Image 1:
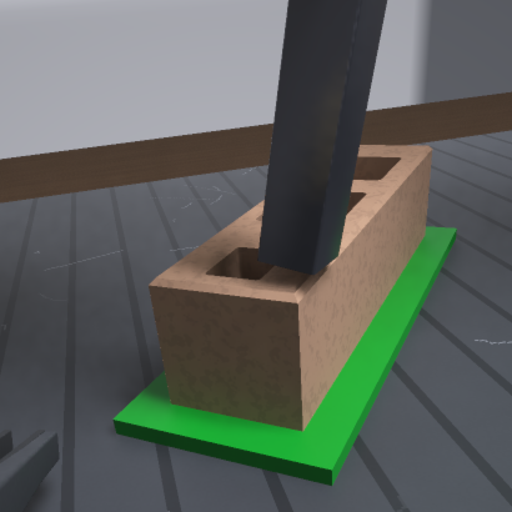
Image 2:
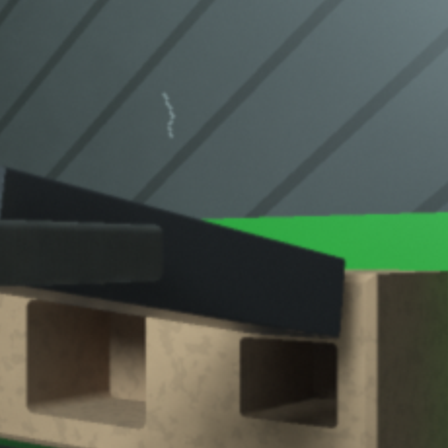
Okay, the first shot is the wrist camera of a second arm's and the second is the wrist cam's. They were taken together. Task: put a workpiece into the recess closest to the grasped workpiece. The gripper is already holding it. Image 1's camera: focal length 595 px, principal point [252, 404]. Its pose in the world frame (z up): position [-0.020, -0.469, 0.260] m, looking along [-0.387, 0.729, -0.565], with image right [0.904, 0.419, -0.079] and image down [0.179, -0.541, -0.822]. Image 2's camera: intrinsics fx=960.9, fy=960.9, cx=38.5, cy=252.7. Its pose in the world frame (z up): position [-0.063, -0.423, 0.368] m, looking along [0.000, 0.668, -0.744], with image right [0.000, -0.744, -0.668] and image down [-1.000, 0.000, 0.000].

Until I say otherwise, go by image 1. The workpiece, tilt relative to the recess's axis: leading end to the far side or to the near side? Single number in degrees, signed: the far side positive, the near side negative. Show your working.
If it were straight, the workpiece would be seen about 69° from end-on
It's seen about 73° from end-on
Its tail end leans 73 - 69 = 4° to the far side, so its leading end points to the near side
Final answer: -4
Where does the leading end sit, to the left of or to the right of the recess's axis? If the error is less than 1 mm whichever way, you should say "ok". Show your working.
Leading end at [299, 258], recess at [247, 262]
Gap along the axis ≈ 4.0 mm
Pushed straight in, it lands at [299, 274]
Its miss has a component of 51.0 px right
Scale that way ≈ 3.96 px/mm
Offset = 51.0 / 3.96 = 12.9 mm
Final answer: right
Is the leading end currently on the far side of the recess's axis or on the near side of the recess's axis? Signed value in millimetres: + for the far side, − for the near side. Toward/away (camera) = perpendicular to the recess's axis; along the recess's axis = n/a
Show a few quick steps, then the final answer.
Image 1: leading end at [299, 258], recess at [247, 262]
Image 2: leading end at [296, 297], recess at [286, 381]
Let g be the gap along the axis, d the offset away from image 1's camera, and s the offset to the right in image 1
s ≈ 12.9 mm
In image 1 it looks -0.1 mm out along the axis: 0.93 g + 0.36 d - 0.02 s = -0.1
In image 2 it looks -5.3 mm out along the axis: 0.47 g + 0.87 d + 0.14 s = -5.3
Solving: g = 4.2 mm, d = -10.4 mm
Final answer: -10.4
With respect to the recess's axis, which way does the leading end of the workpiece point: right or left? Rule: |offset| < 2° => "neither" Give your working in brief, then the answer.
Leading end at [299, 258]
50 mm back along its center line: [337, 11]
If it were straight, that would be at [290, 10]
The difference has a component of 48.8 px right
At about 5.14 px/mm, that's 48.8 / 5.14 = 9.5 mm
Its tail end leans asin(9.5 / 50) = 11° that way, so its leading end points left
Final answer: left
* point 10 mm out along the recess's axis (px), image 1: [244, 224]
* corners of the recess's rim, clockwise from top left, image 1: [203, 274], [238, 246], [290, 251], [259, 280]
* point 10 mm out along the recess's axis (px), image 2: [260, 386]
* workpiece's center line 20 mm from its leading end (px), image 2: [227, 282]
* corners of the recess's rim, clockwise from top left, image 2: [239, 336], [338, 343], [338, 429], [239, 416]
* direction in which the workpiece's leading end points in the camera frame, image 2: [0.75, 0.15, 0.64]
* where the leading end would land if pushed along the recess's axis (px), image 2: [306, 296]
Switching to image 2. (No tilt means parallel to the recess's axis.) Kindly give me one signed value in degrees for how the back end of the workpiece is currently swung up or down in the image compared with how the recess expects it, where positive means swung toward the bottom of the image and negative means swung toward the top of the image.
-10°
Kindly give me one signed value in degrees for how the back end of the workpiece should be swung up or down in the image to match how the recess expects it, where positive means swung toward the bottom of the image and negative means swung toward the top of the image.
+10°
